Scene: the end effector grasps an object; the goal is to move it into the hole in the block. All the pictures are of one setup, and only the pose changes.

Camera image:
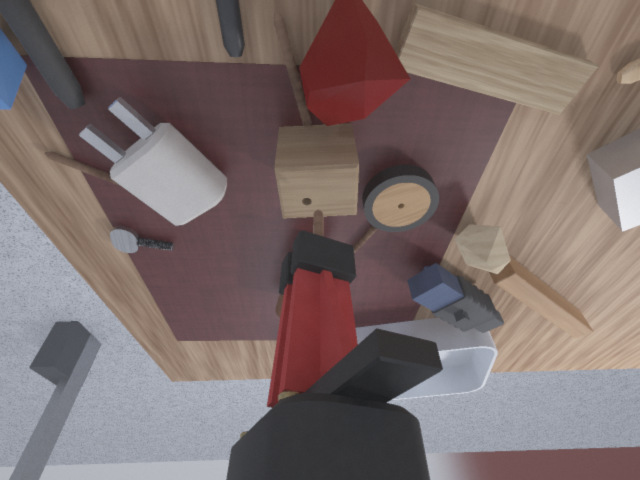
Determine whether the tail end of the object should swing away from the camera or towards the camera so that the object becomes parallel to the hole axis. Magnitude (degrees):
0.0°
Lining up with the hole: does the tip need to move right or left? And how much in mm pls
left, 5 mm
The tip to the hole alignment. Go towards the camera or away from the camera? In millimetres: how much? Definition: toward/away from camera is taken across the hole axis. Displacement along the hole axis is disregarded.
away, 2 mm
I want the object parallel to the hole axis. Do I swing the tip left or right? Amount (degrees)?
left, 1.5°
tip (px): [318, 210]
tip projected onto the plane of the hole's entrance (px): [317, 198]

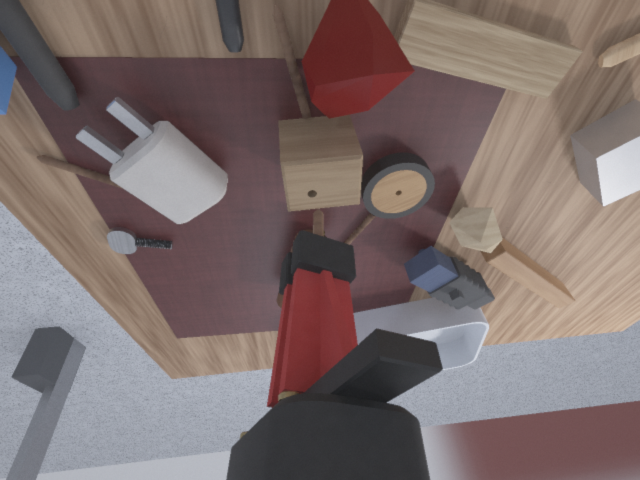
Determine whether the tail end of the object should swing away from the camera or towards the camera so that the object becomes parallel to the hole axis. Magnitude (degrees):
away, 2.7°
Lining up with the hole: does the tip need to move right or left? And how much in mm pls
left, 2 mm
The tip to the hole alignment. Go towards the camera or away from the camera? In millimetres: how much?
away, 1 mm
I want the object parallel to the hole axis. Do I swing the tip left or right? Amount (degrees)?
left, 5.8°
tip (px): [318, 210]
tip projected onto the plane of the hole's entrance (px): [315, 190]

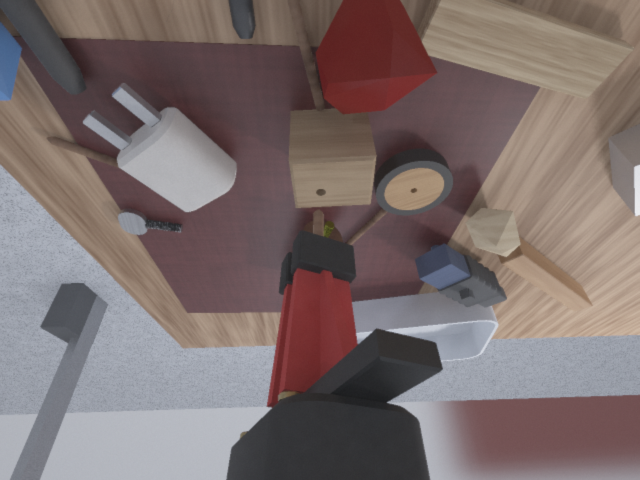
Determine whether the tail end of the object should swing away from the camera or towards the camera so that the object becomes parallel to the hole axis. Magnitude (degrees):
away, 6.9°
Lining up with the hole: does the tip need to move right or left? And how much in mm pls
right, 1 mm
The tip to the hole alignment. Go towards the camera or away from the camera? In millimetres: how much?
towards, 2 mm
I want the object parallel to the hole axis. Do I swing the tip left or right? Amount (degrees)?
left, 1.4°
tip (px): [318, 210]
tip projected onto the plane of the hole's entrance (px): [317, 195]

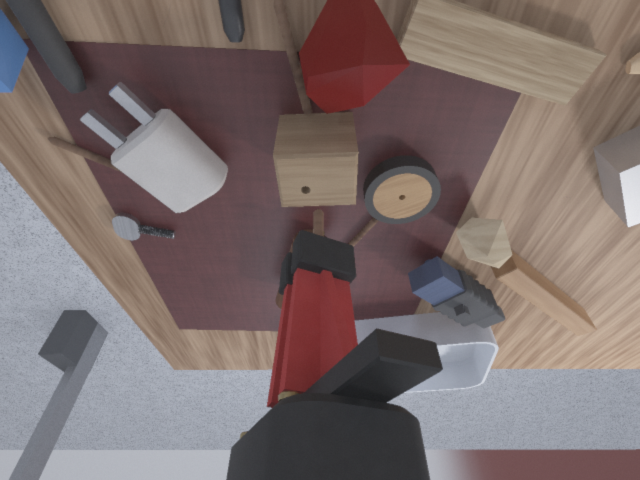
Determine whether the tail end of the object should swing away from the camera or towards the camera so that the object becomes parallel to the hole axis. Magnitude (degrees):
0.0°
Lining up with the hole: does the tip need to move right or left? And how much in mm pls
left, 6 mm
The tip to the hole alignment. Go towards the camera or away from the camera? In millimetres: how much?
towards, 1 mm
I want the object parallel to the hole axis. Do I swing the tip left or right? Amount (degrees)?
0.0°
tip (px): [318, 209]
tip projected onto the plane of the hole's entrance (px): [318, 193]

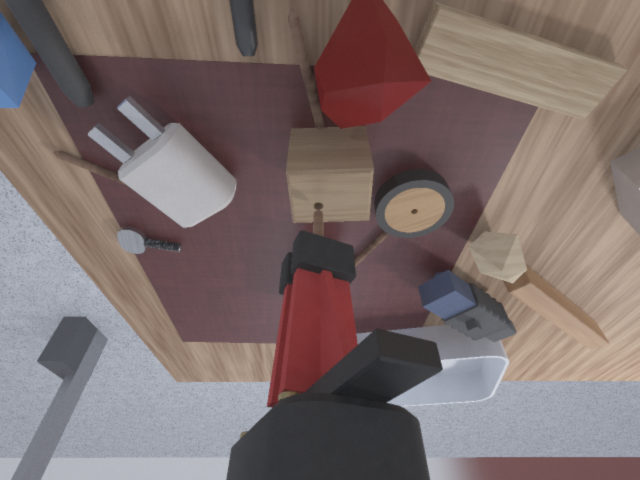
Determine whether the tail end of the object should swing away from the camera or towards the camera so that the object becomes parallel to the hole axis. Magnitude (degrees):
0.0°
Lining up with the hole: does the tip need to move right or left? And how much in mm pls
0 mm
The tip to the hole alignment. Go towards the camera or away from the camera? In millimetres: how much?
0 mm
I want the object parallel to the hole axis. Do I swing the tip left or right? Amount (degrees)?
0.0°
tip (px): [318, 210]
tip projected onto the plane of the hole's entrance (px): [318, 206]

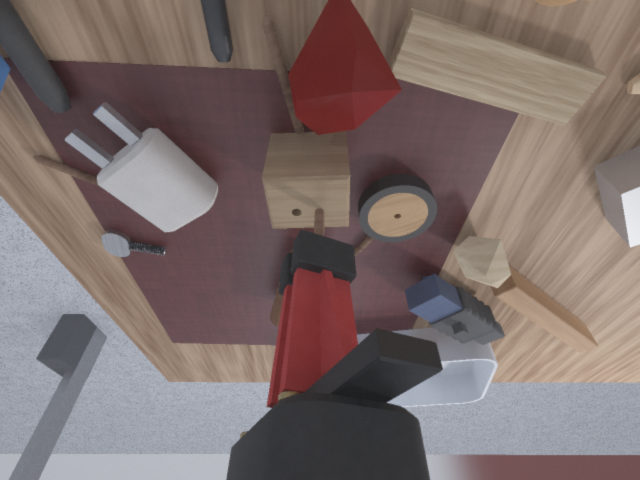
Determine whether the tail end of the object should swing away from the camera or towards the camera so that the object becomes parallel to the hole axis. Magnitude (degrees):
towards, 2.0°
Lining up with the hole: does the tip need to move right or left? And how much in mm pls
left, 10 mm
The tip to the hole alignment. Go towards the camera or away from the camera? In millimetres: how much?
away, 3 mm
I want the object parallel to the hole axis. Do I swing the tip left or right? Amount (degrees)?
left, 0.6°
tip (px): [319, 207]
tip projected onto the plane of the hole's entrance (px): [319, 207]

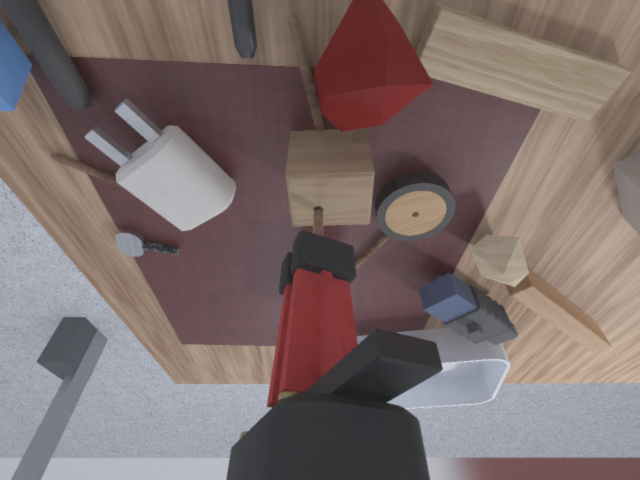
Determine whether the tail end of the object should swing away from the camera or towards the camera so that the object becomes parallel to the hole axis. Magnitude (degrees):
0.0°
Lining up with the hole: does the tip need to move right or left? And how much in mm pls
0 mm
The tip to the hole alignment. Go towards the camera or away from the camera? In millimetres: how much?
0 mm
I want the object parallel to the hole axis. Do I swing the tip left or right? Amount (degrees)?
0.0°
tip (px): [318, 210]
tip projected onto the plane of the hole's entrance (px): [318, 209]

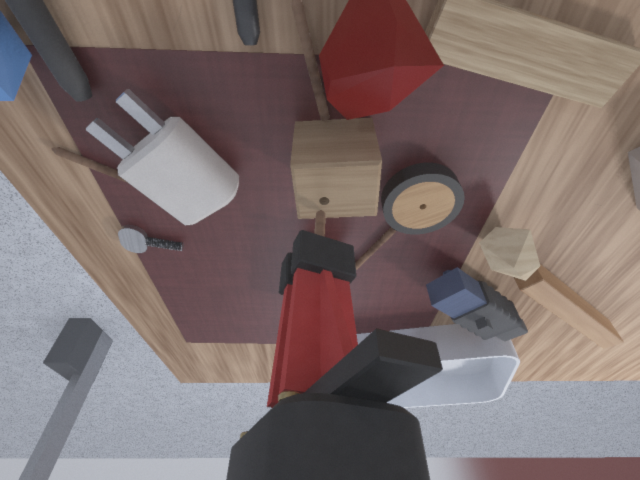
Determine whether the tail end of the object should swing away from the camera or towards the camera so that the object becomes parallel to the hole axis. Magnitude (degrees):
away, 0.5°
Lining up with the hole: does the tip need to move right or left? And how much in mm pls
right, 1 mm
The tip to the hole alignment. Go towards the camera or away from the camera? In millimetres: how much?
towards, 5 mm
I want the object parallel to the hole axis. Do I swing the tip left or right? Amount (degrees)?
left, 2.4°
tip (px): [321, 210]
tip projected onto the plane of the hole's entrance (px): [321, 210]
